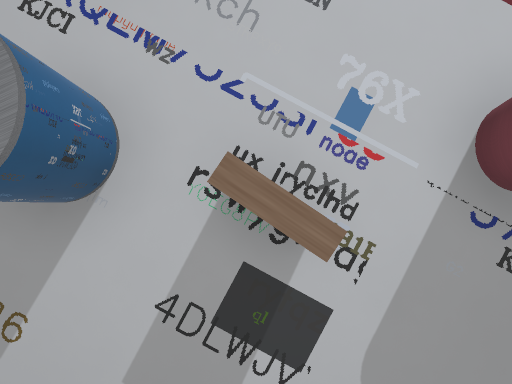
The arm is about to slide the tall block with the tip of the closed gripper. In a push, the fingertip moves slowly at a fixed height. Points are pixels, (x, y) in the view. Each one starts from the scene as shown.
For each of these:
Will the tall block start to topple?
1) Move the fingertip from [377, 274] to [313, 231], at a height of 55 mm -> No.
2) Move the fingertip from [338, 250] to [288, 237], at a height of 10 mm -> No.
